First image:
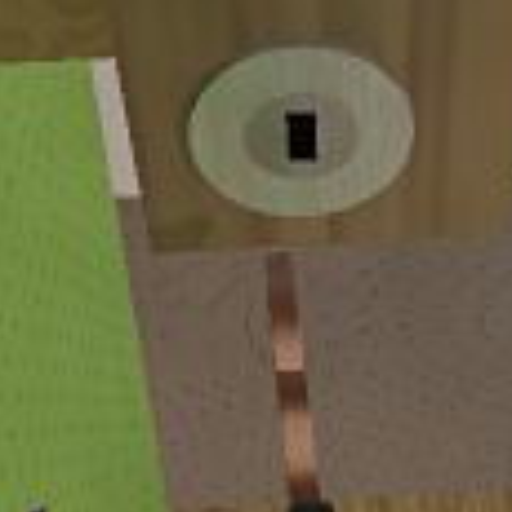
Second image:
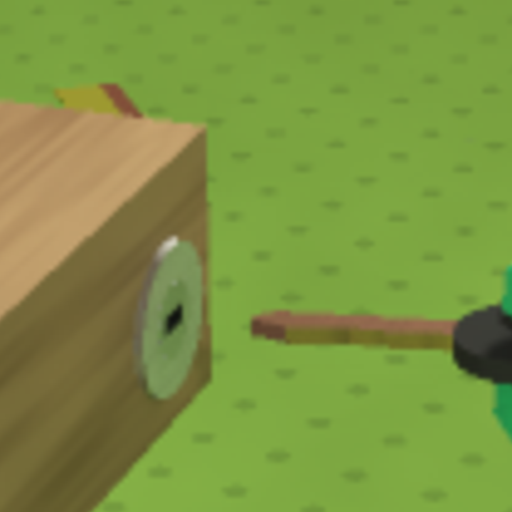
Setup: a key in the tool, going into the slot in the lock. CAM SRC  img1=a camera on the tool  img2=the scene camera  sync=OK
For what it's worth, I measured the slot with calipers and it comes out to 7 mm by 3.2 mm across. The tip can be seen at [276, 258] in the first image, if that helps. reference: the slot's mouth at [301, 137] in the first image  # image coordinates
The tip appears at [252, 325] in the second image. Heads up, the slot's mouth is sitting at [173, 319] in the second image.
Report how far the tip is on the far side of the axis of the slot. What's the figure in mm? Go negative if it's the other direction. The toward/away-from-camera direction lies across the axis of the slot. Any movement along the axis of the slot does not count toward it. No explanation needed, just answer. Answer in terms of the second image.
10
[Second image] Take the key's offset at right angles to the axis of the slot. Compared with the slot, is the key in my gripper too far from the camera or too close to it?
It's too far from the camera.
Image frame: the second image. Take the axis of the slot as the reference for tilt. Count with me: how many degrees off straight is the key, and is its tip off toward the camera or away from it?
3 degrees, toward the camera.
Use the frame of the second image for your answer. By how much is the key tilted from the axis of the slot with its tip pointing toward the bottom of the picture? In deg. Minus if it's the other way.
5
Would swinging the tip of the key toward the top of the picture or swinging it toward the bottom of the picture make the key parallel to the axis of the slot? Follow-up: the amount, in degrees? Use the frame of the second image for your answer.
5° up
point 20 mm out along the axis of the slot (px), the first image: [309, 271]
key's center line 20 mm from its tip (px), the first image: [294, 413]
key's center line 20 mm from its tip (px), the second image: [379, 332]
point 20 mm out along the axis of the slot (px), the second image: [297, 338]
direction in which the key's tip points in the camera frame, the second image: [-0.93, -0.03, 0.35]
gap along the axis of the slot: 9 mm
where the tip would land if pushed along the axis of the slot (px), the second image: [196, 317]
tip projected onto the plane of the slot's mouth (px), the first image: [274, 198]
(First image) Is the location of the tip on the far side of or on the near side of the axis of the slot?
far side
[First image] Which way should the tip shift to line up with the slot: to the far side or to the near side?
near side
